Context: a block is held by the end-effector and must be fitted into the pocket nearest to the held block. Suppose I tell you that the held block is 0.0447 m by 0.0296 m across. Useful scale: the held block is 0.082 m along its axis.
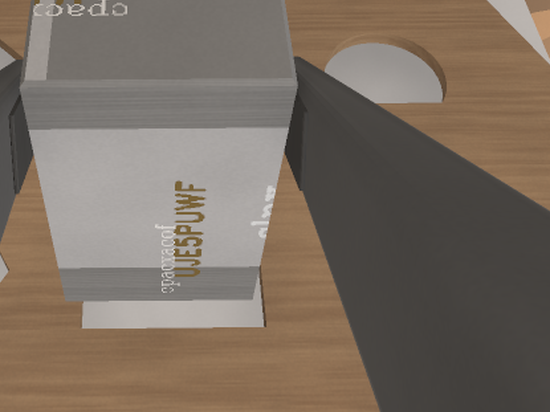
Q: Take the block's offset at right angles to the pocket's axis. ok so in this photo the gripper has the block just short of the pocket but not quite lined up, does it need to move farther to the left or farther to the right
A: farther to the right
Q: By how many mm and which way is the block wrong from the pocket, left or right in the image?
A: 4 mm left
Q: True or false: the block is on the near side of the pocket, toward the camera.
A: True
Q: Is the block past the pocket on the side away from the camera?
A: No
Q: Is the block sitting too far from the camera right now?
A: No
